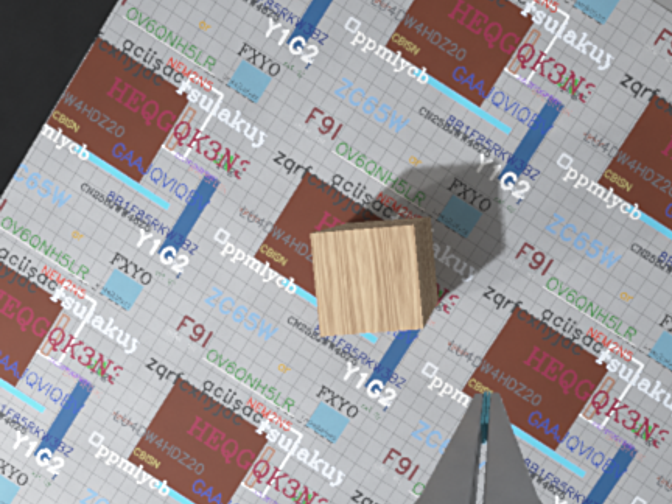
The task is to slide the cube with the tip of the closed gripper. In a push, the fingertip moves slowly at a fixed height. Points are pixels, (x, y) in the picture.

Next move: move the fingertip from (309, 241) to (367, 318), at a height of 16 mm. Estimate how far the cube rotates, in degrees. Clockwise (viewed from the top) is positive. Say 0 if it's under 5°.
-27
